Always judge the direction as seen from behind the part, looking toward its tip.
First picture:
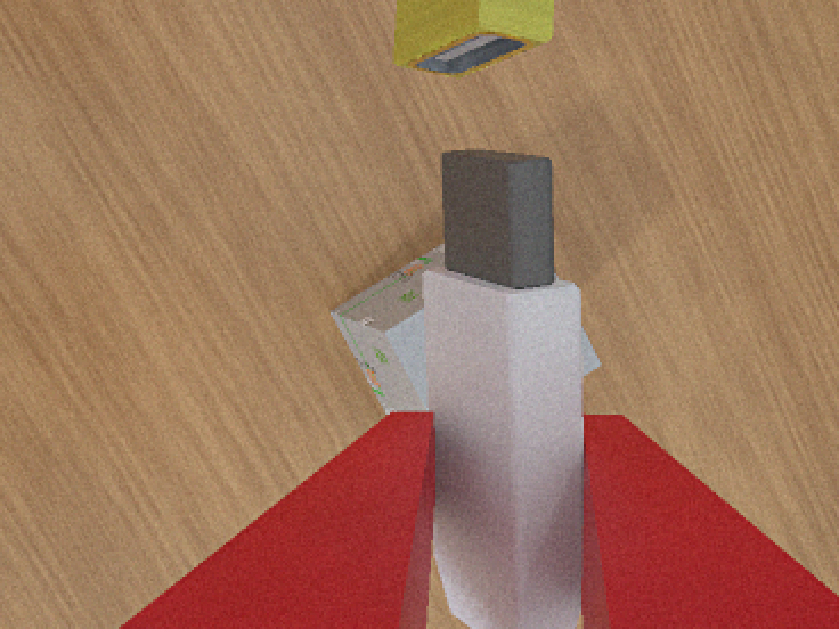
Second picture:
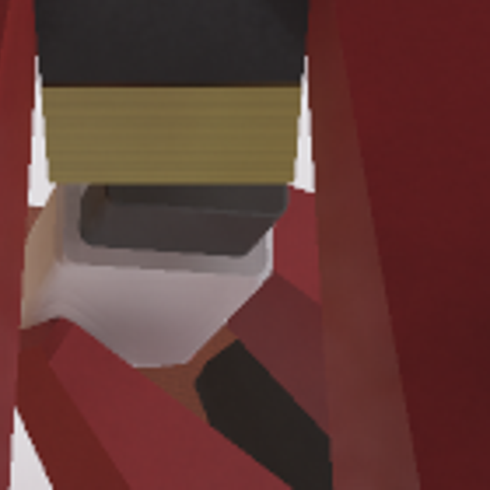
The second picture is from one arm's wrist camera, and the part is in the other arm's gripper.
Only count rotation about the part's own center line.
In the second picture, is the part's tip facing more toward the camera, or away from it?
Toward
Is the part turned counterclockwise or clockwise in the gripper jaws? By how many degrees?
Clockwise, 32°
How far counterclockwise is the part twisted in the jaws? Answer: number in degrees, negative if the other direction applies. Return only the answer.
-32
